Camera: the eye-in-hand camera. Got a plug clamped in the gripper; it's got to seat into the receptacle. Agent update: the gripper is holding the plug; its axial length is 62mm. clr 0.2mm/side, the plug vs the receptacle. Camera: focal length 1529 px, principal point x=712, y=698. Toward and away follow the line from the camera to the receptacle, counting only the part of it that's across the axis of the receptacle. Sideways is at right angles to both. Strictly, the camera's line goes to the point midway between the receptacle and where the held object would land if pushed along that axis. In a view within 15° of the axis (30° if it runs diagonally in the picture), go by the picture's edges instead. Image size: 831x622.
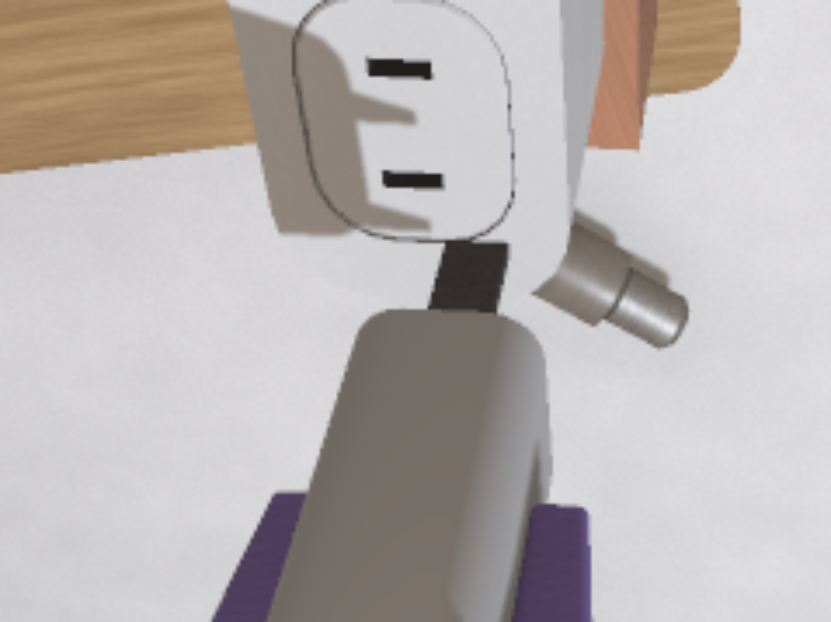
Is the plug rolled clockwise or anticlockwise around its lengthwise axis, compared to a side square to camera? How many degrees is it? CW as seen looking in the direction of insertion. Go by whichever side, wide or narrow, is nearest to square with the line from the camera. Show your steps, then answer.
Across its tip, its midline runs from x=453, y=297 to x=513, y=300
Square to the camera, that would run from x=453, y=290 to x=513, y=306
So it's rolled about 16° anticlockwise
=> anticlockwise, 16 degrees

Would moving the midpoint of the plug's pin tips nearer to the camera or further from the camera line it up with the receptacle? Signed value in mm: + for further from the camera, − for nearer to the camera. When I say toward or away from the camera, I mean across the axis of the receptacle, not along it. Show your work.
Tip at x=483, y=298, receptacle at x=406, y=126
Gap along the axis ≈ 17.5 mm
Pushed straight in, it lands at x=505, y=208
Its miss has a component of 43.1 px further from the camera
Scale that way ≈ 8.09 px/mm
Offset = 43.1 / 8.09 = 5.3 mm
=> -5.3
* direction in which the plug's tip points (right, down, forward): [0.04, -0.76, 0.65]
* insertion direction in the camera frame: [0.04, -0.75, 0.66]
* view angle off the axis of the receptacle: 31 degrees
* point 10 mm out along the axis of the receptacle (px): x=389, y=174
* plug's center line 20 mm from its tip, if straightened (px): x=454, y=419
